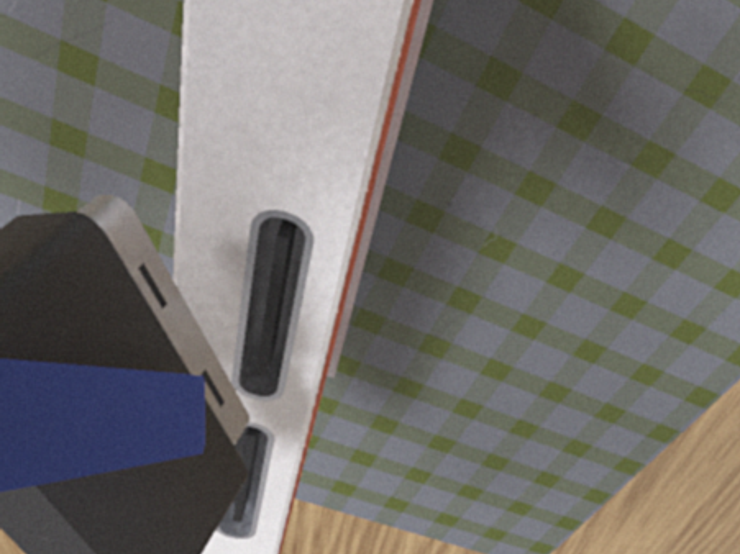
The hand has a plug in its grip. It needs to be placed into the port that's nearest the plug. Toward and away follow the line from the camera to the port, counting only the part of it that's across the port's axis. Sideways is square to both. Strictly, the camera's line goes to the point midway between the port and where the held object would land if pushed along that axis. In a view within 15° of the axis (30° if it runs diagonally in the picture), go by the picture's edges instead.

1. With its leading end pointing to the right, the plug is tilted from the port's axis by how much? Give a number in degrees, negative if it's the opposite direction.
10.7
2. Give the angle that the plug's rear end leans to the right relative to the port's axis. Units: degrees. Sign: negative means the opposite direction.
-10.7
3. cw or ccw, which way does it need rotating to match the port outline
cw
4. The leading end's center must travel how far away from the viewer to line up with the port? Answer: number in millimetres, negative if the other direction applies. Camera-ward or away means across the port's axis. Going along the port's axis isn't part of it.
5.7
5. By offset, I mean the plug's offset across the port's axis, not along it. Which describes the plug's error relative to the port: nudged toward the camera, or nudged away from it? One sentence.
It's nudged toward the camera.
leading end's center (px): (179, 322)
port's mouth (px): (269, 316)
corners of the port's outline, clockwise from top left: (260, 212), (308, 226), (275, 399), (237, 390)
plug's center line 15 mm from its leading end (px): (99, 419)
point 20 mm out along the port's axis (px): (226, 437)
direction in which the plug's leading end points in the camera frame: [0.19, -0.67, 0.72]
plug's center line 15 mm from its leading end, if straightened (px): (130, 428)
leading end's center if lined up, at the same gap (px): (245, 382)
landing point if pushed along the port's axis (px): (210, 257)
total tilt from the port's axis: 10.9°
